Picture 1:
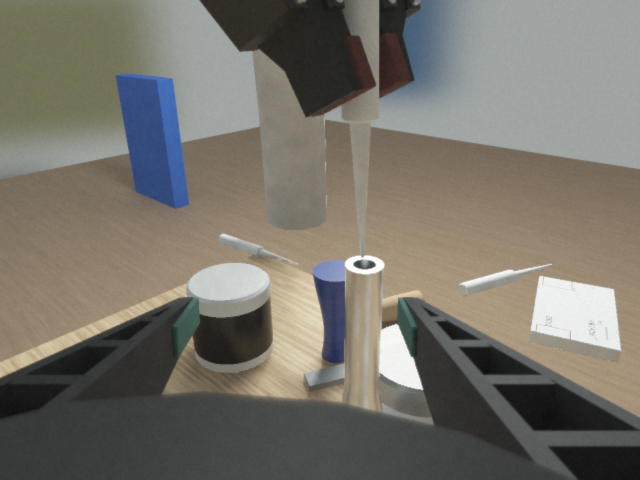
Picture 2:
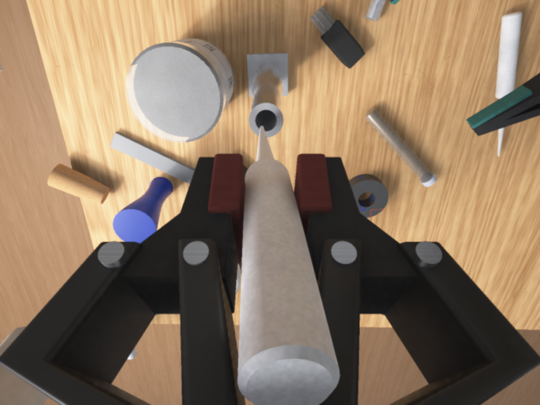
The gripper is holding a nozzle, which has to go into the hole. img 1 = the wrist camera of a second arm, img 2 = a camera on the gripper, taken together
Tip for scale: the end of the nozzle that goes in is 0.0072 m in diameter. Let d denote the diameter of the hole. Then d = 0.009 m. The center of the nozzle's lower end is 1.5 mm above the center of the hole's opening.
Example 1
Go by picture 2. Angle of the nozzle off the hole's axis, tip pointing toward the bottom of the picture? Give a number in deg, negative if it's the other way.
0

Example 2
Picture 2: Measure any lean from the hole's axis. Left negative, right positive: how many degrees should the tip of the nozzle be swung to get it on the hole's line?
3°

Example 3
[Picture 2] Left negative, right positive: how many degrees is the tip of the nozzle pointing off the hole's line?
-3°

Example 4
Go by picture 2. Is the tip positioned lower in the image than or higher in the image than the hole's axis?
Lower

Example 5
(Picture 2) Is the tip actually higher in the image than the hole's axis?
No

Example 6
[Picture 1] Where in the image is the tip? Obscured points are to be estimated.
(362, 257)

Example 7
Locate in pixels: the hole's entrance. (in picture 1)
(364, 264)

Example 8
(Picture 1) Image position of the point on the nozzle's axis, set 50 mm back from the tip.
(360, 125)

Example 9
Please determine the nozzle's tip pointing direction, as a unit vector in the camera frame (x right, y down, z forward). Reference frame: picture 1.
[0.05, 0.90, 0.44]

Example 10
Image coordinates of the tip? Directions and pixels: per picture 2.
(261, 127)

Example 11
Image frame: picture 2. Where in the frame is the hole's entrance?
(266, 120)

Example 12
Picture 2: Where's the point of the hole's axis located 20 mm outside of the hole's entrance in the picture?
(265, 134)

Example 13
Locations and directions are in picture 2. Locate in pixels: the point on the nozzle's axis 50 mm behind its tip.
(266, 175)

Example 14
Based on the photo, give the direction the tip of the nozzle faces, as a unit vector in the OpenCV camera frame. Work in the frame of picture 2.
[-0.05, -0.47, 0.88]

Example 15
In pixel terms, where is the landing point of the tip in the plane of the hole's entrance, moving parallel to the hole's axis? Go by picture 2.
(261, 126)

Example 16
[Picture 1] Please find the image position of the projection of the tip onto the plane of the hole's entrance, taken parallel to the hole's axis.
(362, 260)

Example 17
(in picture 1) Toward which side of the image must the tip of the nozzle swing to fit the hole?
Left

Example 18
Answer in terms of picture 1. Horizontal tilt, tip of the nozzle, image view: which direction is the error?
Right

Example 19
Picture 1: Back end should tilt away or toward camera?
away
